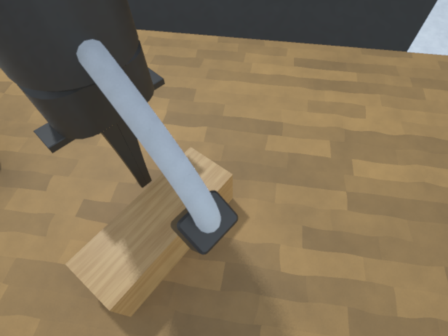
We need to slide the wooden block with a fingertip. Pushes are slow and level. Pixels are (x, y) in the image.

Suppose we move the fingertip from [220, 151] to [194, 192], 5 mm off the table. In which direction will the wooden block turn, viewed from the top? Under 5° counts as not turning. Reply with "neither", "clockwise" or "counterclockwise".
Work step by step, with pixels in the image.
In the image, it goes mostly down.
The center of mass is at [162, 225]. Projected to the push's height, it's at [167, 232].
The push's line passes through the center of mass.
Pushing down, through the center of mass, slides it with almost no turn.
Answer: neither
